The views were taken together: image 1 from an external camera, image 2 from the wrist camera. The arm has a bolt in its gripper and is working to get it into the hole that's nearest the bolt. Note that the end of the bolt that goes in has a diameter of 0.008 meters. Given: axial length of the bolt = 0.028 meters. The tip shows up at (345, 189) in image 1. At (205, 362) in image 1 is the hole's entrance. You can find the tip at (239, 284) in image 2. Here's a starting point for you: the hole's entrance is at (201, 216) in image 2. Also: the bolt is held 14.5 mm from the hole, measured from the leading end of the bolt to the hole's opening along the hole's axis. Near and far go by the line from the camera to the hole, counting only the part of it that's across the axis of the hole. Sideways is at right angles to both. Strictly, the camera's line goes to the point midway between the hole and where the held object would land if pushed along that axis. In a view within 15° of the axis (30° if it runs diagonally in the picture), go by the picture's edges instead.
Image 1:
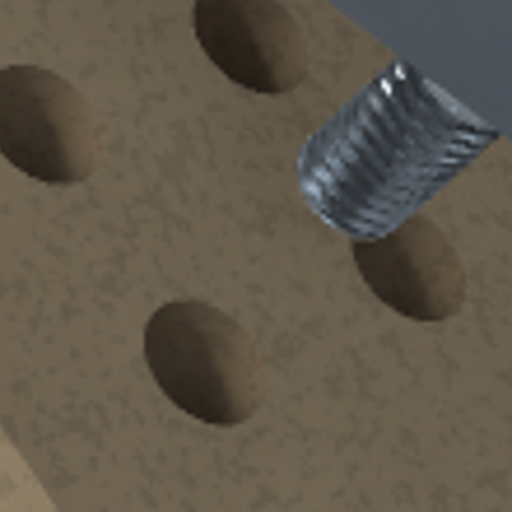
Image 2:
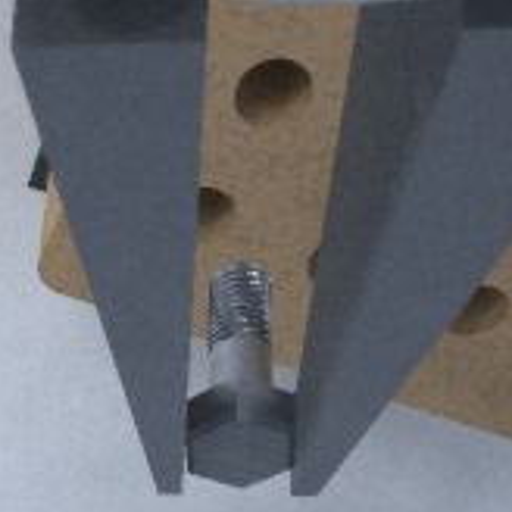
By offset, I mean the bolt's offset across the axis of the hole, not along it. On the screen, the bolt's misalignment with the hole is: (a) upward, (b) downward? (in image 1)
(a) upward

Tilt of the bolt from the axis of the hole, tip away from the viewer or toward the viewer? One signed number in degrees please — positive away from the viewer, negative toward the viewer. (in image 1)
0

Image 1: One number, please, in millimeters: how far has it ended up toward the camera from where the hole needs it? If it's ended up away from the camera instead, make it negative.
-4.6 mm

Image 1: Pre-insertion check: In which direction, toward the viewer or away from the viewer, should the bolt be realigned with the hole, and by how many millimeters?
Toward the viewer, 4.6 mm
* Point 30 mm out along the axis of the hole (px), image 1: (485, 114)
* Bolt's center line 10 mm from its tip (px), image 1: (441, 102)
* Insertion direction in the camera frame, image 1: [-0.37, 0.41, 0.83]
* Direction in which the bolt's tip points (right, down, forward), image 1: [-0.37, 0.41, 0.83]
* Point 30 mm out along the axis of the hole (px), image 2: (197, 381)
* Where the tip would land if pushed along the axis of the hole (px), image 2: (239, 208)
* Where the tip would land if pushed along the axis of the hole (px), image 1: (219, 304)
